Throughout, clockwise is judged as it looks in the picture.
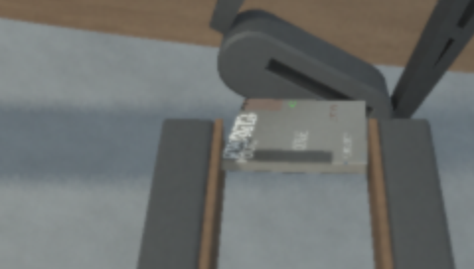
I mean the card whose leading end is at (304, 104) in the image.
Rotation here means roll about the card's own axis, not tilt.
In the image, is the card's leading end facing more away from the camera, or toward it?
away
